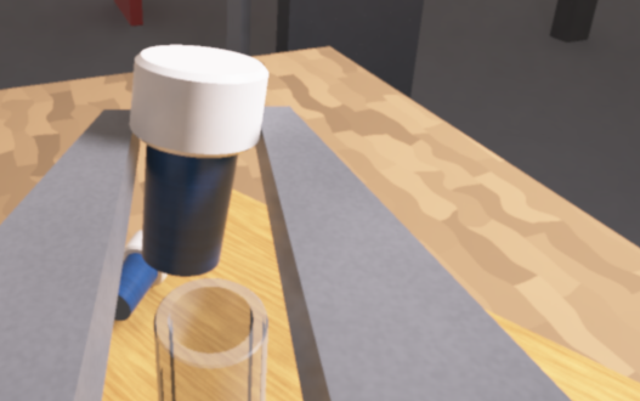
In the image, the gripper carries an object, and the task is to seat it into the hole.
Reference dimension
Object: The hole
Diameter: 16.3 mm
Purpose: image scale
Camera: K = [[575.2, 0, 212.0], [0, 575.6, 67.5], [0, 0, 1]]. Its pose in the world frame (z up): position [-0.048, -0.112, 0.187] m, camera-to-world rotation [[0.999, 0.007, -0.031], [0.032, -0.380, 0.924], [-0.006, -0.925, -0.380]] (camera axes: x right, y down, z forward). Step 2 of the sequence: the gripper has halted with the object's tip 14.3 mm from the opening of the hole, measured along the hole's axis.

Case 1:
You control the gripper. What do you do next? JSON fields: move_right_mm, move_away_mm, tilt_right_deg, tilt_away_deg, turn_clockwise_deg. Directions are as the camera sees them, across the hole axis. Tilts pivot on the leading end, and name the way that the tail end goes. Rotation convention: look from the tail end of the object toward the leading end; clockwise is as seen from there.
{"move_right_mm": 5.4, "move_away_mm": -1.3, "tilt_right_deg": -7, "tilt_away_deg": -9, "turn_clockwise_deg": 0}
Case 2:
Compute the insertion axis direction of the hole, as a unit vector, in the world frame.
[0.00, 0.00, -1.00]
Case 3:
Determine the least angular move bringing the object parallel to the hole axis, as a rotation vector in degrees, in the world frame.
[9, -6, 0]
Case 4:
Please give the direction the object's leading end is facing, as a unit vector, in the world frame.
[-0.11, -0.16, -0.98]
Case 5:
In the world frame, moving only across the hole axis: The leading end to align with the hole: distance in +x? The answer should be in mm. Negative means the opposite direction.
5
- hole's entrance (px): [210, 317]
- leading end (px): [180, 253]
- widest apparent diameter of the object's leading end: 79 px
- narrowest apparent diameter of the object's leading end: 43 px
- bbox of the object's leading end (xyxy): [141, 233, 220, 276]
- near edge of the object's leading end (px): [181, 276]
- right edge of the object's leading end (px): [220, 256]
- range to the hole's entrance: 12.0 cm
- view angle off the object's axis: 59°
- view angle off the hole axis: 44°
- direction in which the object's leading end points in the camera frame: [-0.11, 0.97, 0.23]
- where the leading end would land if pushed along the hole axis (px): [182, 313]
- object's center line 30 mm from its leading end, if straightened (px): [175, 106]
